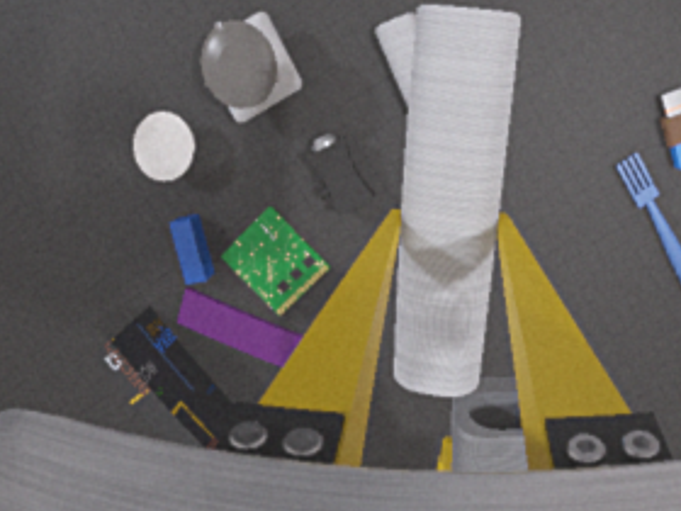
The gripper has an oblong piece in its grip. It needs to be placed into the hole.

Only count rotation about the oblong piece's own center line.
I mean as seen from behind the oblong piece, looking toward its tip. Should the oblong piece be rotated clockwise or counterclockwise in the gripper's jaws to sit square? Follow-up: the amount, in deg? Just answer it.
counterclockwise, 9°
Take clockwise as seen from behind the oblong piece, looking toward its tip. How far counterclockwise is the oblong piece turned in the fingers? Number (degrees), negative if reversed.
-9
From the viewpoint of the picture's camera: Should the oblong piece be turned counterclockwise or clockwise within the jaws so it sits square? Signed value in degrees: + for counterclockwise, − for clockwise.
9
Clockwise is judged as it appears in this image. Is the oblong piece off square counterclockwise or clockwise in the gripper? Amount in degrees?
clockwise, 9°
